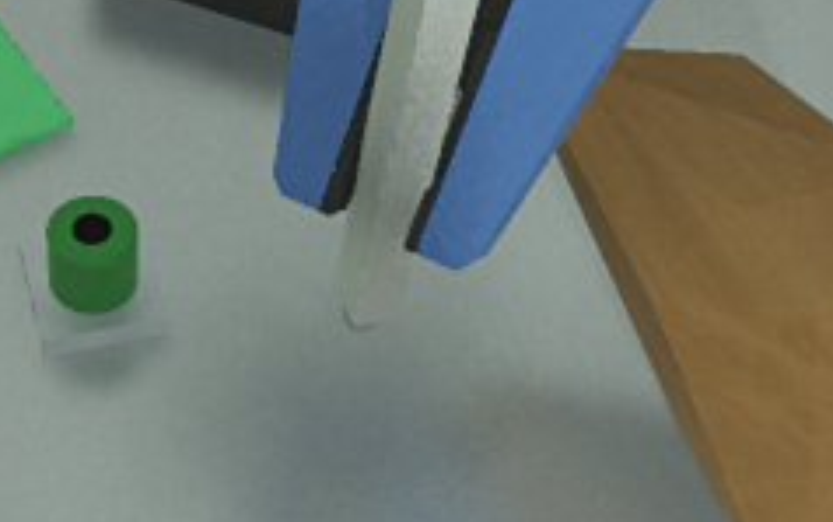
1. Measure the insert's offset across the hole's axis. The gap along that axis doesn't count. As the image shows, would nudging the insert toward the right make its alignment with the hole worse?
Yes
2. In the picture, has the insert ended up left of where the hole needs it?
No
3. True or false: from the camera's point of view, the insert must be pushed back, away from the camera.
True
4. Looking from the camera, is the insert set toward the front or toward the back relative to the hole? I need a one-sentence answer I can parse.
It is set toward the front.
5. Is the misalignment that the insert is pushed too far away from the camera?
No
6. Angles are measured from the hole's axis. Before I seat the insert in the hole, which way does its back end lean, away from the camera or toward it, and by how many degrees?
Toward the camera, by 2 degrees.
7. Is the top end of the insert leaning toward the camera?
Yes
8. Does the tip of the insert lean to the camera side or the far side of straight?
It leans to the far side, by 2°.
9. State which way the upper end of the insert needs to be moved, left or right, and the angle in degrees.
Left, 3 degrees
